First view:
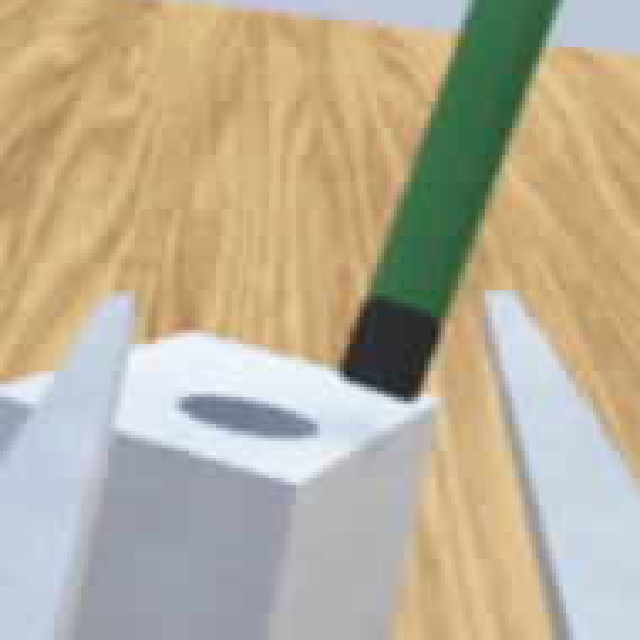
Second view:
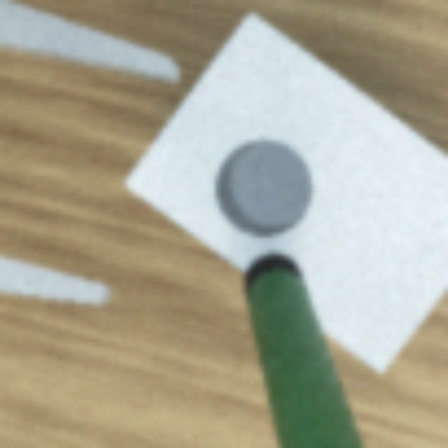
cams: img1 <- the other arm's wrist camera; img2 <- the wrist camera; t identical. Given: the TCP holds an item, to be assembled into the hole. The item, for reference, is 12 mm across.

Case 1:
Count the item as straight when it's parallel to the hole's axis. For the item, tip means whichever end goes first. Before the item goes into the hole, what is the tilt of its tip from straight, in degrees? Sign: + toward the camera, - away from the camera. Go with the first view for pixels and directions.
+13°
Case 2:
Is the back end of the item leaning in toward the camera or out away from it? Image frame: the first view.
away
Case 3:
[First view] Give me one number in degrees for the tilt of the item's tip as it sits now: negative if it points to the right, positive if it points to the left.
+8°
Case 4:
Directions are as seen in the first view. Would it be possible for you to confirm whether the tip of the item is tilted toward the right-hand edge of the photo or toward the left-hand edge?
It is tilted toward the left-hand edge.
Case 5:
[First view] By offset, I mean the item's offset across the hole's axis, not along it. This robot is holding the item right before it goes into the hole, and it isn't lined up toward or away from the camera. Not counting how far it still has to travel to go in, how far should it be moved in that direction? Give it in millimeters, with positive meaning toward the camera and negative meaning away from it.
+8.0 mm
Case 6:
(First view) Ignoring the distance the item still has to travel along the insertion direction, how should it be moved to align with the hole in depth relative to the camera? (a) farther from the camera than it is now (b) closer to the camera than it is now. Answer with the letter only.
b
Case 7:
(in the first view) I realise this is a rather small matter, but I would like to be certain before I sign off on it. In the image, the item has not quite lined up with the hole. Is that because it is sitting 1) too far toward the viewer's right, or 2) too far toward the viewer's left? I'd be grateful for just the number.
1
